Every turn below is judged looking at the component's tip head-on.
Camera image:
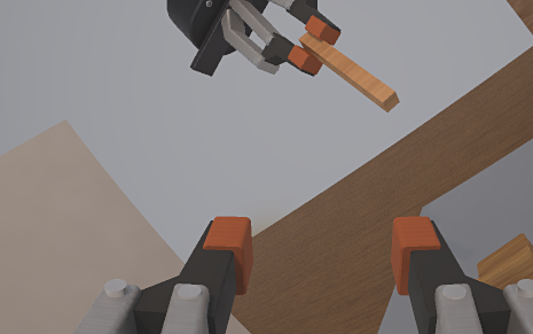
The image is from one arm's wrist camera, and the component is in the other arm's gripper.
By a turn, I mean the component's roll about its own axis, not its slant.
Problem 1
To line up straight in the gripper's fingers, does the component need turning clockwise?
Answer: no

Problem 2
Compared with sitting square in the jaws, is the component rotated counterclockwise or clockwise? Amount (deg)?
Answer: 27° clockwise

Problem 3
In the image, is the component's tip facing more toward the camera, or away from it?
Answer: toward
